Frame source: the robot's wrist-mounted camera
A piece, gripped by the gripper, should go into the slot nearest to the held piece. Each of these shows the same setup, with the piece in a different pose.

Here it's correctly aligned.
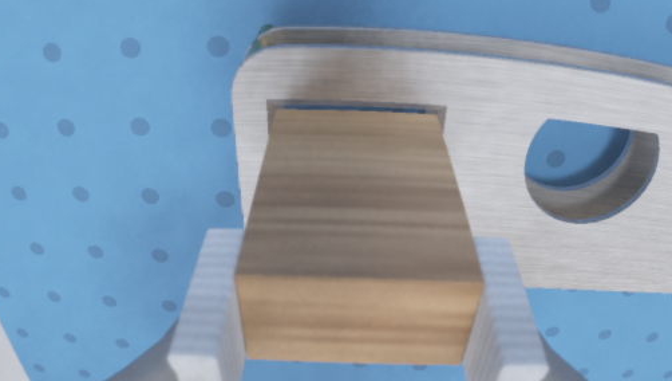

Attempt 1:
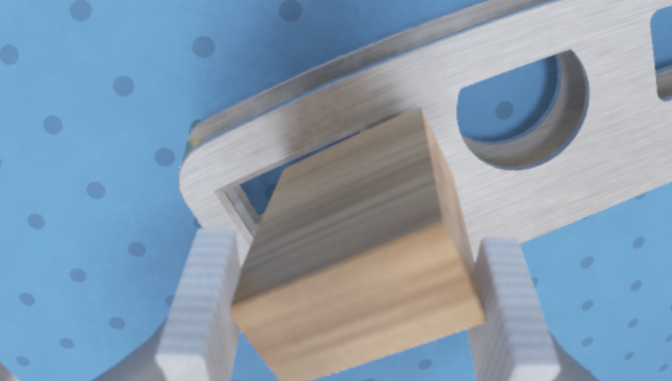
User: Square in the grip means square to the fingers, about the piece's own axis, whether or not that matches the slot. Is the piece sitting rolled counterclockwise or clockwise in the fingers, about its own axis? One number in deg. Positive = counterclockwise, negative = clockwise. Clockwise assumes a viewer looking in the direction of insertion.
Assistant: 29
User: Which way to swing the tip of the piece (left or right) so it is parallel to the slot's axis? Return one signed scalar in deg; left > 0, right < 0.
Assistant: 11
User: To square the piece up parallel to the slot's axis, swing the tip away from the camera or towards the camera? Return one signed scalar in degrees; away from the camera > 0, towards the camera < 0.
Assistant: -8
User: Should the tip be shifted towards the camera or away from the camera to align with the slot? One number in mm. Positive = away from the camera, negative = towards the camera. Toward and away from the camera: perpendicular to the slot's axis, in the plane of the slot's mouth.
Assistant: 5.1
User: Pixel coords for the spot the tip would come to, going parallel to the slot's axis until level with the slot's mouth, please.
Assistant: (364, 160)

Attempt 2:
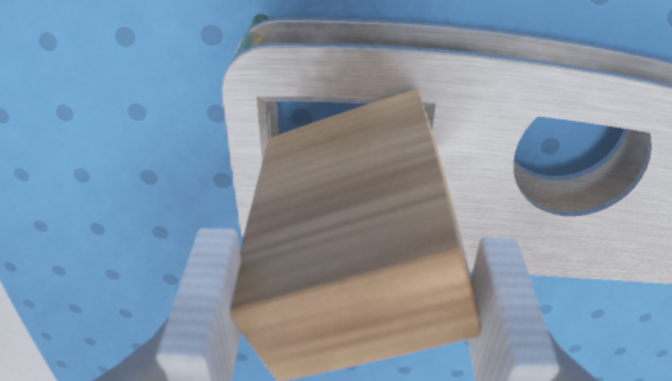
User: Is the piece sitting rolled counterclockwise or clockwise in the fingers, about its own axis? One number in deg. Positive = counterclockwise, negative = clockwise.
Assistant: 22
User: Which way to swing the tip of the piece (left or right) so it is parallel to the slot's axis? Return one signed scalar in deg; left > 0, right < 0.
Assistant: -1
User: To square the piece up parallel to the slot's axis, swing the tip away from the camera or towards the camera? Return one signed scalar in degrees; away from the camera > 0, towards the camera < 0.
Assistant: -5
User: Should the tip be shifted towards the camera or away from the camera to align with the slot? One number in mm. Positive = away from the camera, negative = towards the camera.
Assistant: 0.1
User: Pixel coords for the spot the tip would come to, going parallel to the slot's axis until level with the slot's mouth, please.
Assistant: (355, 140)

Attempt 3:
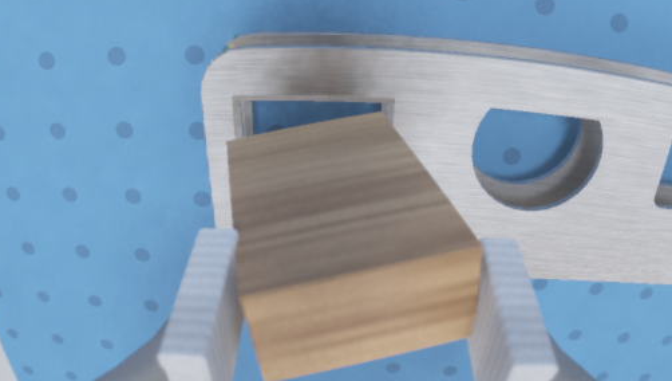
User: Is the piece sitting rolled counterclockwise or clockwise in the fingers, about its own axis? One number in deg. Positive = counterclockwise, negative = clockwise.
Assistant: 8
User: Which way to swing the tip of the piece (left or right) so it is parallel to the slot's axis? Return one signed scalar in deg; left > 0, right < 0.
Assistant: -12
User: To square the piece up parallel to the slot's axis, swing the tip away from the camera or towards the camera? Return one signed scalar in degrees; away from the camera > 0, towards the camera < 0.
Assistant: -2
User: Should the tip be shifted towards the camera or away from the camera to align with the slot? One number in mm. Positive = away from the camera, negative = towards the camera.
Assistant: -0.1
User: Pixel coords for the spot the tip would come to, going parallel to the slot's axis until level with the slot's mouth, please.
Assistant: (313, 138)

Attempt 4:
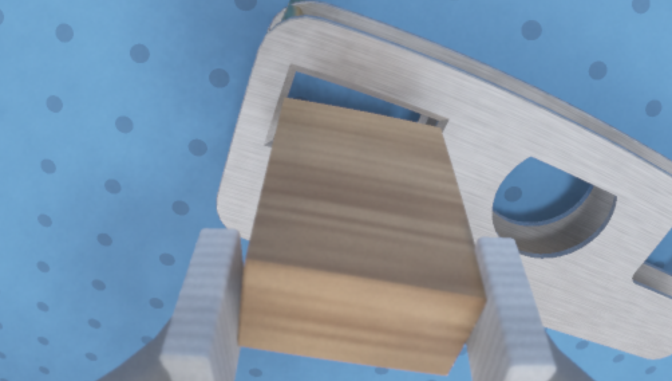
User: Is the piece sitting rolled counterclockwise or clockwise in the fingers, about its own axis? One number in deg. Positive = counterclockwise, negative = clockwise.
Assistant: -10
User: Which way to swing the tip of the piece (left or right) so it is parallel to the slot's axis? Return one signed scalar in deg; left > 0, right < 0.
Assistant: 0
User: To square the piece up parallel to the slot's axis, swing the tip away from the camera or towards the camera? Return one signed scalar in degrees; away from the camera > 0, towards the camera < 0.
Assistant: 0
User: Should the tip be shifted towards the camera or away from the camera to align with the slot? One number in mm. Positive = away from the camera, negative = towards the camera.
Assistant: 0.0
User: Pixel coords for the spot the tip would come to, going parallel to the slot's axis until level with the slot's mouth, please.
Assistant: (355, 130)

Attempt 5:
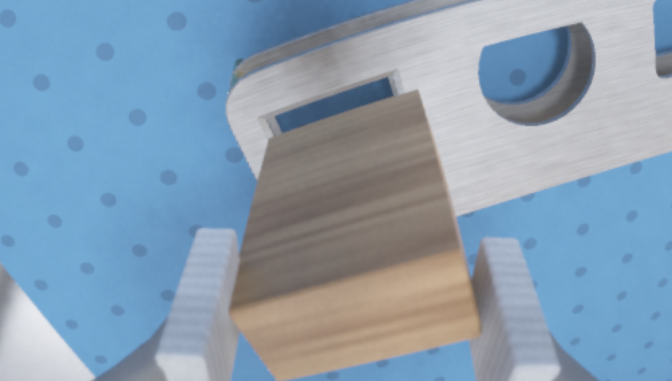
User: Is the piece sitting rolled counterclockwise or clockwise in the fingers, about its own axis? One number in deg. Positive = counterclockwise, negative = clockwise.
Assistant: 22
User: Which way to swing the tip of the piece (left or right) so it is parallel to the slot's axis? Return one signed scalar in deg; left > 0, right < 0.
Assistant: 7
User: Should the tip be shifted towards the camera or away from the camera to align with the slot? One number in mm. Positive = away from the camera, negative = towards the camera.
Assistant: 7.3
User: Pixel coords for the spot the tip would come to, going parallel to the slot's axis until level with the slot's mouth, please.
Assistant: (342, 104)
